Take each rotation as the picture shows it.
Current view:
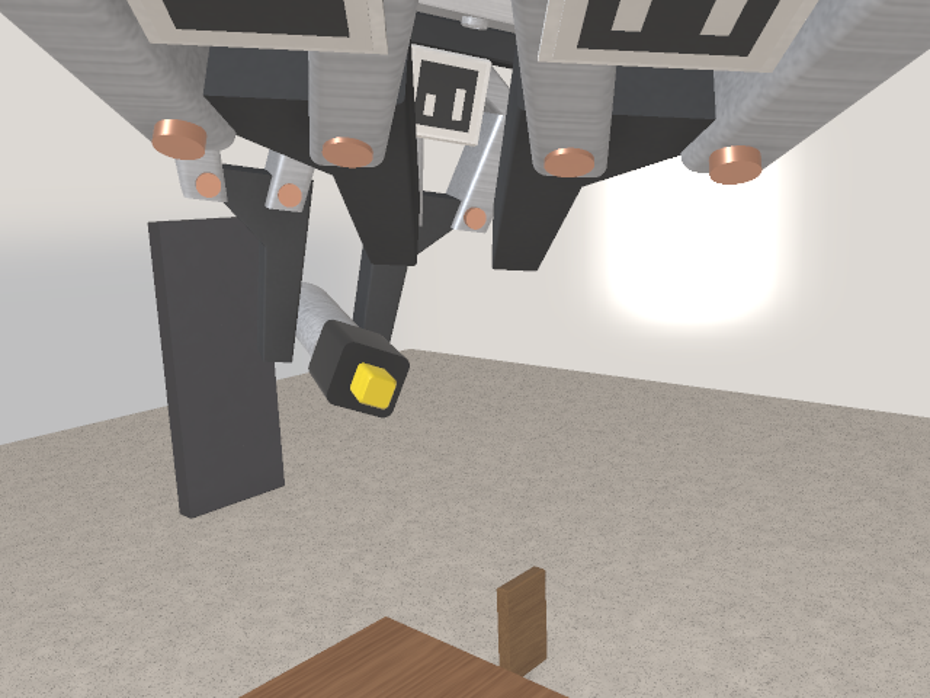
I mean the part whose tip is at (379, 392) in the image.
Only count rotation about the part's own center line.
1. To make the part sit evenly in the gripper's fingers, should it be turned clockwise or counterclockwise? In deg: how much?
13° counterclockwise

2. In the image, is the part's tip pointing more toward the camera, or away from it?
toward
